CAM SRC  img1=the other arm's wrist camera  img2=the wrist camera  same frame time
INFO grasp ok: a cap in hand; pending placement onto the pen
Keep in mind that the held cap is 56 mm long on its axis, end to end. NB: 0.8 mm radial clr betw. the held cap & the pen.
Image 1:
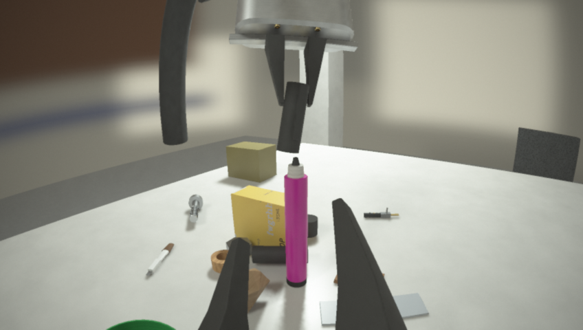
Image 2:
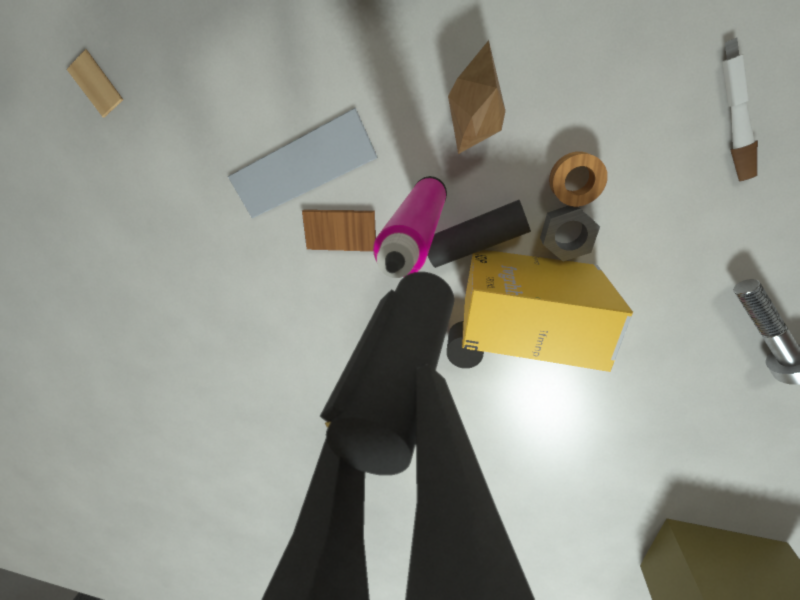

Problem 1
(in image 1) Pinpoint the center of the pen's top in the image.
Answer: [295, 157]
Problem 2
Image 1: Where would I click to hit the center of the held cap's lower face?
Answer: [287, 151]
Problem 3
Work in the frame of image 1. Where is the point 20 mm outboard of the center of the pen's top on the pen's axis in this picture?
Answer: [295, 132]
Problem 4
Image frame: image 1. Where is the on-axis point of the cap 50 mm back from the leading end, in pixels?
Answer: [297, 91]
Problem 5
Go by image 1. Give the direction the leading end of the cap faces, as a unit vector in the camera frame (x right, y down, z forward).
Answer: [-0.15, 0.98, 0.15]
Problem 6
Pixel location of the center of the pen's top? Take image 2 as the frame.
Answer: [391, 267]
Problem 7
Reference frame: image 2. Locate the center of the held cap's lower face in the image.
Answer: [424, 296]
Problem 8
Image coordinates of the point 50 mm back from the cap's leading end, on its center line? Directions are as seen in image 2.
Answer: [376, 424]
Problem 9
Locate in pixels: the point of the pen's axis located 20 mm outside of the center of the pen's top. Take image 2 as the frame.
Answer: [378, 293]
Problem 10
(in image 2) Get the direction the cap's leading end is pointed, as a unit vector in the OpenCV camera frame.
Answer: [0.26, -0.56, 0.78]
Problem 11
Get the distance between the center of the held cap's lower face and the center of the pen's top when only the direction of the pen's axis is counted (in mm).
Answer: 2 mm
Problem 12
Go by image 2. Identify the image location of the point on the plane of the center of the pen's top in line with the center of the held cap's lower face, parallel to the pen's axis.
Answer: [425, 293]
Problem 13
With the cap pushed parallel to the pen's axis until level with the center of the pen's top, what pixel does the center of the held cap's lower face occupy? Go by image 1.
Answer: [287, 154]
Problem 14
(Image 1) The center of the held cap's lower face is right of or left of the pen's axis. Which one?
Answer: left
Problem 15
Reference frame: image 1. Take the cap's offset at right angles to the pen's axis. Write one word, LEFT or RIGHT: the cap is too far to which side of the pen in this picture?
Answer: LEFT
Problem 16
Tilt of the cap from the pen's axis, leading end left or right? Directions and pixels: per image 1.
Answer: left
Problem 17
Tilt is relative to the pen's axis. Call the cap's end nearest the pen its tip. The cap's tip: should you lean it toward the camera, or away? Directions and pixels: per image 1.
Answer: away
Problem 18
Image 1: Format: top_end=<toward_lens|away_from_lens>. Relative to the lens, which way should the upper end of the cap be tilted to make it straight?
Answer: top_end=toward_lens
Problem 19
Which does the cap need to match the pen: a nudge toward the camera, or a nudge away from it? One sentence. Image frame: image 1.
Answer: It needs a nudge toward the camera.
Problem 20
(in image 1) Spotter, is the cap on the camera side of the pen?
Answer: No
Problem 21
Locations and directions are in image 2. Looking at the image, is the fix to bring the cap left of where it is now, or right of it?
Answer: The fix is to bring it left.
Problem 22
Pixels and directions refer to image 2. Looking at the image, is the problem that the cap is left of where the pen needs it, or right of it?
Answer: It's right of it.
